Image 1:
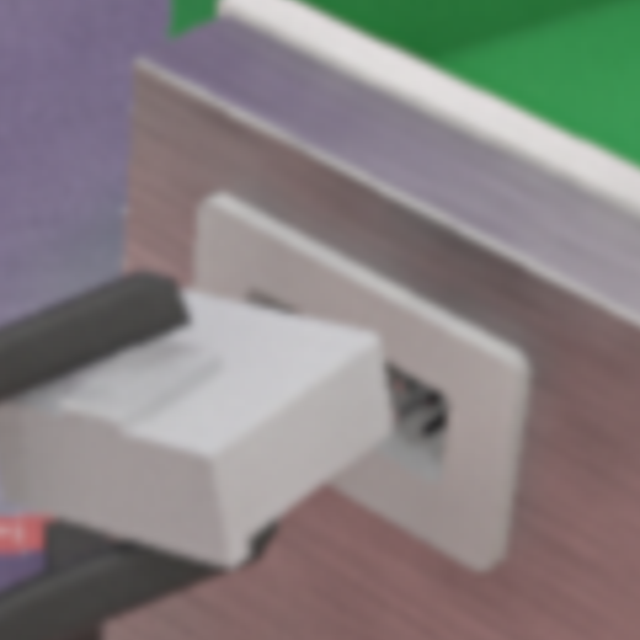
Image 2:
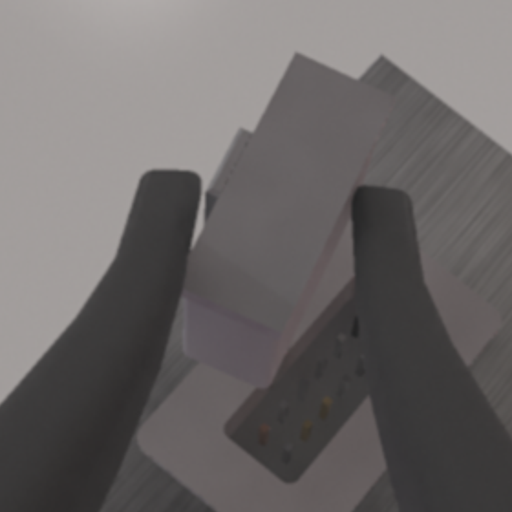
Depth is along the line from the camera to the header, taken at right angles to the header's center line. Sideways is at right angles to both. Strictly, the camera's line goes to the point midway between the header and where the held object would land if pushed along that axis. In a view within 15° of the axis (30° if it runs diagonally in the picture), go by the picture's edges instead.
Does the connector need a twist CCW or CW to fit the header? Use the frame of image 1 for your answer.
It needs a 15° twist CW.
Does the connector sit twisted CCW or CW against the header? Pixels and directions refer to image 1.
It sits twisted 15° CCW.
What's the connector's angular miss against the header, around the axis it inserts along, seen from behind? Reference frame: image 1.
15 degrees counterclockwise
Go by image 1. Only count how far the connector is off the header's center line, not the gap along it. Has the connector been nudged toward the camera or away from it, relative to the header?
Toward it
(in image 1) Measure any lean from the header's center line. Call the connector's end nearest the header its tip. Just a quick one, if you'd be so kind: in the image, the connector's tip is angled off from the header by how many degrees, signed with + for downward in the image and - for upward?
-2°
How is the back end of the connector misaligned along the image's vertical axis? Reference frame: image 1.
Tilted down
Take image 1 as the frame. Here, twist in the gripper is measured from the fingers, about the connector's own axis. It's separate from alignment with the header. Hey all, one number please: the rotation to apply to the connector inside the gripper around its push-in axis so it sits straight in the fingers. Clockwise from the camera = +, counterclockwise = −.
-21°
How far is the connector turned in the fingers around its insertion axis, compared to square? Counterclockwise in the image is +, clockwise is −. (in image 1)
-21°
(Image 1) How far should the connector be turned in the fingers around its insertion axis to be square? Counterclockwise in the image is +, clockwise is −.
21°
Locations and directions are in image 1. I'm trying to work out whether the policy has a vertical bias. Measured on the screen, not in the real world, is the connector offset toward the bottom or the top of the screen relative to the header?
Top
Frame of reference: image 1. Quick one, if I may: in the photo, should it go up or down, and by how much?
Down, 4.3 mm
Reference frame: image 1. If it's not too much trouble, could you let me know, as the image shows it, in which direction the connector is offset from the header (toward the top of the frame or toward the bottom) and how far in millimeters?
Toward the top of the frame, 4.3 mm
